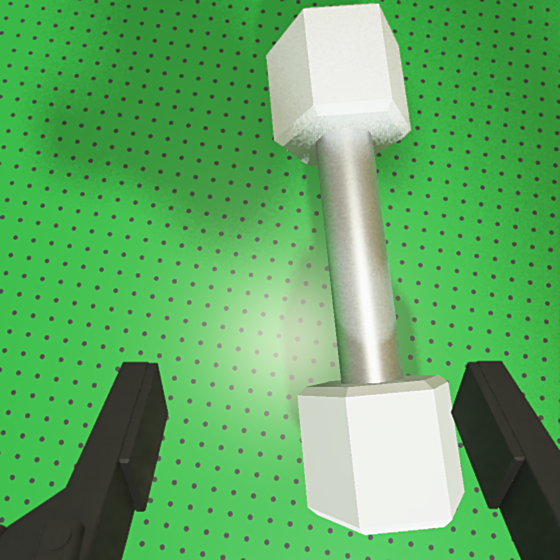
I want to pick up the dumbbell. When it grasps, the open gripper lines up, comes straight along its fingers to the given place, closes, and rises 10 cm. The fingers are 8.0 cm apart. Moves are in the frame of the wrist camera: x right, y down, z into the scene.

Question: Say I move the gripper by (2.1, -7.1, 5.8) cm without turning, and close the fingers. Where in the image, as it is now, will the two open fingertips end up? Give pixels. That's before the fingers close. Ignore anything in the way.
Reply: (254, 176) and (453, 176)

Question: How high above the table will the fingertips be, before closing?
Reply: 3.4 cm

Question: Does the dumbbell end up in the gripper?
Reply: No.
